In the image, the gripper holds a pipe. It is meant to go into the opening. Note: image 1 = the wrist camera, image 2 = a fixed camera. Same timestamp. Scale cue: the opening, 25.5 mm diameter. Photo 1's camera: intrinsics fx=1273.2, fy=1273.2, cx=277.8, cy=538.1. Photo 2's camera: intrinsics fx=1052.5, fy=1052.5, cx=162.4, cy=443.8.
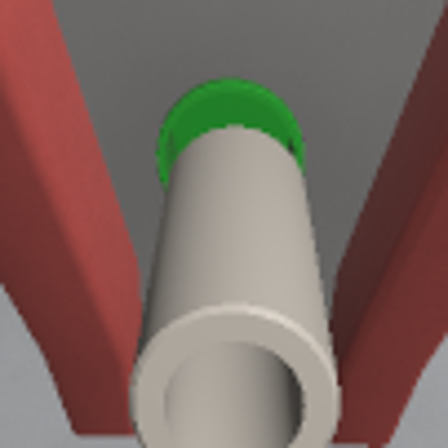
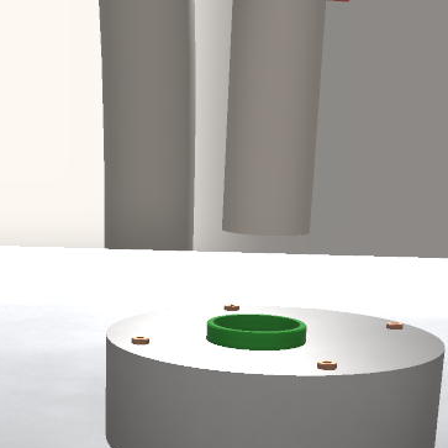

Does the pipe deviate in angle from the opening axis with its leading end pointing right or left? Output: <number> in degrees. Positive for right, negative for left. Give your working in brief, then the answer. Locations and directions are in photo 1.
Leading end at [235, 198]
50 mm back along its center line: [235, 293]
If it were straight, that would be at [231, 293]
The difference has a component of 3.5 px right
At about 6.93 px/mm, that's 3.5 / 6.93 = 0.5 mm
Its tail end leans asin(0.5 / 50) = 1° that way, so its leading end points left
Final answer: -1

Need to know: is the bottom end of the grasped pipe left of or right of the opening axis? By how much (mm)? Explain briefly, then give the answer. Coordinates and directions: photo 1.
Leading end at [235, 198], opening at [230, 160]
Gap along the axis ≈ 26.4 mm
Pushed straight in, it lands at [237, 161]
Its miss has a component of 6.9 px right
Scale that way ≈ 5.1 px/mm
Offset = 6.9 / 5.1 = 1.4 mm
Final answer: Right, 1.4 mm

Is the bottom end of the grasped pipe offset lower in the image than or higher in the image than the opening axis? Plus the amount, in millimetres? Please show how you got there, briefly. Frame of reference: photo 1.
Leading end at [235, 198], opening at [230, 160]
Gap along the axis ≈ 26.4 mm
Pushed straight in, it lands at [237, 161]
Its miss has a component of 1.4 px down in the image
Scale that way ≈ 5.17 px/mm
Offset = 1.4 / 5.17 = 0.3 mm
Final answer: Lower, 0.3 mm
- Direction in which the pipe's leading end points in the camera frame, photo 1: [-0.03, -0.50, 0.86]
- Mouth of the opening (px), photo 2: [256, 322]
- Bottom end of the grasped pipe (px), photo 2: [265, 231]
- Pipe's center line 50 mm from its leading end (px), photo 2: [276, 43]
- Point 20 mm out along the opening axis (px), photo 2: [259, 253]
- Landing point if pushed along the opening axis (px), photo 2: [261, 322]

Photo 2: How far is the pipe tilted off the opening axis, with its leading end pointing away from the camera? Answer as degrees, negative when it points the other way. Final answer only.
0
